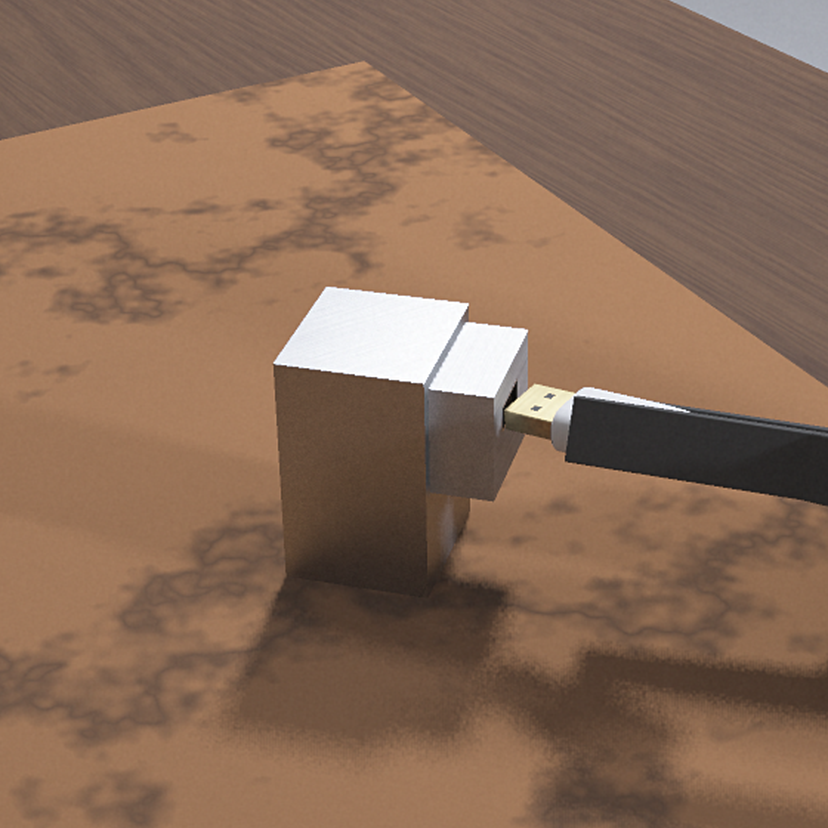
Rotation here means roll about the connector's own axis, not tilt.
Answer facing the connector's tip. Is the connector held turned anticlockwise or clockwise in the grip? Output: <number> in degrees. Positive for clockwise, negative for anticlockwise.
31
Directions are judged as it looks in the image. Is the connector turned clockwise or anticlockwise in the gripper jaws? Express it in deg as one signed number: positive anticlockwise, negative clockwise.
31
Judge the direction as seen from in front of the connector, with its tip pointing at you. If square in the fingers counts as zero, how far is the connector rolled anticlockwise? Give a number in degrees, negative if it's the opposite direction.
-31
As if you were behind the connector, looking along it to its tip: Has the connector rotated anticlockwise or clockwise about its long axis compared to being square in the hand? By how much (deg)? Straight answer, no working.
Anticlockwise, 31°
